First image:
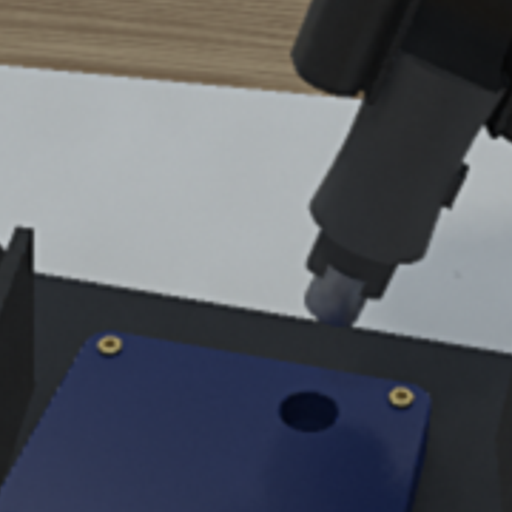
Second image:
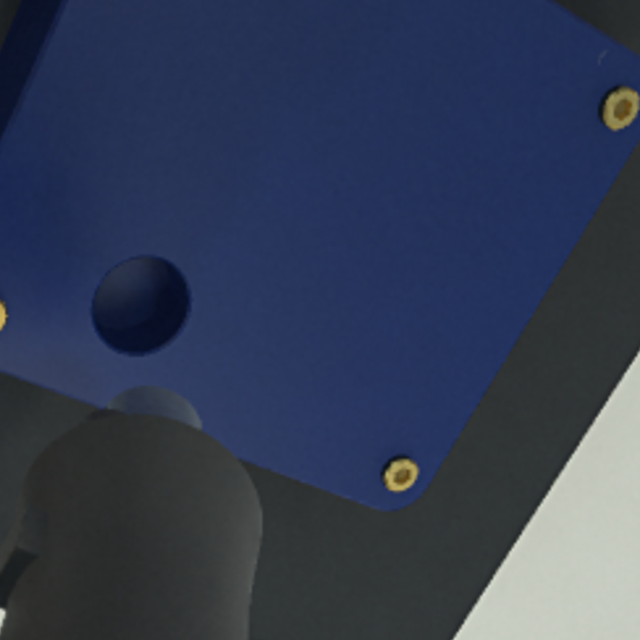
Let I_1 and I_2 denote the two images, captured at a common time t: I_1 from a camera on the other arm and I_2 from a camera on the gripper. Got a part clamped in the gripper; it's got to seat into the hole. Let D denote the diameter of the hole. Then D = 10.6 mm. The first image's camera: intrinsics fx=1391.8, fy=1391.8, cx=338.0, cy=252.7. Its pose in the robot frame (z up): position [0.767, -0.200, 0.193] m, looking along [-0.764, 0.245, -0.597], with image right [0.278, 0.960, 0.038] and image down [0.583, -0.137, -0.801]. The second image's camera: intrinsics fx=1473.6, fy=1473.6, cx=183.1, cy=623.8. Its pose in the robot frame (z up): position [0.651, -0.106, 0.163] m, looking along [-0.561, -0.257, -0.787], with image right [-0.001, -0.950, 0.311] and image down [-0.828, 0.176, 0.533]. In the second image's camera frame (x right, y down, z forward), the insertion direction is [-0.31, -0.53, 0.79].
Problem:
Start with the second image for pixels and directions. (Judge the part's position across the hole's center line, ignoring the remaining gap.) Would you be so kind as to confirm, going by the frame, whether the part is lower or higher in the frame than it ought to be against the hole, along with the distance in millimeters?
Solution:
Lower, 5.2 mm
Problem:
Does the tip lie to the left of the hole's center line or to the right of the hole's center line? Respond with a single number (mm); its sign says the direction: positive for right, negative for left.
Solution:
-4.8
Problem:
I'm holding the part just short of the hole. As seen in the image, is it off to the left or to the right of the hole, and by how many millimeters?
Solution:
To the left, 4.8 mm
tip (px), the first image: (330,309)
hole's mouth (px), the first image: (309,410)
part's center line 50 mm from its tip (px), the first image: (444,62)
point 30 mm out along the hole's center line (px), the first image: (313,278)
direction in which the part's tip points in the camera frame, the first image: [-0.36, 0.80, 0.47]
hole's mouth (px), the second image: (142,307)
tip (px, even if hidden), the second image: (150,431)
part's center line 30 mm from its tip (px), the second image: (130,601)
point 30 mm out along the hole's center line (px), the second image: (238,428)
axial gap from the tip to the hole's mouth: 18.2 mm
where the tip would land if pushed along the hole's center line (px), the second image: (100,358)
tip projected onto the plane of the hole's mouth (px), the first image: (326,387)
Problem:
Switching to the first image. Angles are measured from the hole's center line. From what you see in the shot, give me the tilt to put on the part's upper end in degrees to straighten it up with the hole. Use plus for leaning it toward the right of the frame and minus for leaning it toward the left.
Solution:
-19°
